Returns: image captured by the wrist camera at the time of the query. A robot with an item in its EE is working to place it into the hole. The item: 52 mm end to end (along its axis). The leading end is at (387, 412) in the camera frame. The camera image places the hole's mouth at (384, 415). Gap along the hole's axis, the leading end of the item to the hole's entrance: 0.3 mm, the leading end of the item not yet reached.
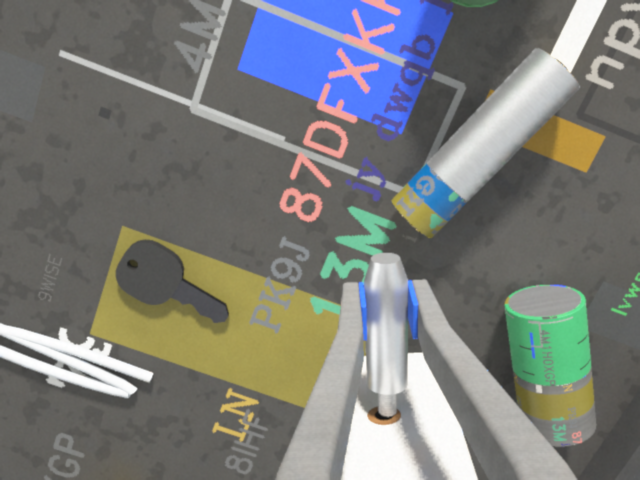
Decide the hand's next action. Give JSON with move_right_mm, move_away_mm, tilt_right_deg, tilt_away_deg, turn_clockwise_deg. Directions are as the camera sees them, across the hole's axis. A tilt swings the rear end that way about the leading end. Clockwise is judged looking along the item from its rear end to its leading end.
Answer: {"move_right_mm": -1.2, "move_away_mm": -0.8, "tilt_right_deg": -2, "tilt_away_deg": 3, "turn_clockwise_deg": 0}
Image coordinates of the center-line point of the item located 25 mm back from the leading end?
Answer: (386, 341)
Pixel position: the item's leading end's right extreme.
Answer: (394, 412)
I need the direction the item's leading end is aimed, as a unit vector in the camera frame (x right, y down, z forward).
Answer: [0.05, 0.93, 0.36]
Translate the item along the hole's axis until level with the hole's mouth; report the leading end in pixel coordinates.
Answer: (387, 413)
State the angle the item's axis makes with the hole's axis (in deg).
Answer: 3.2
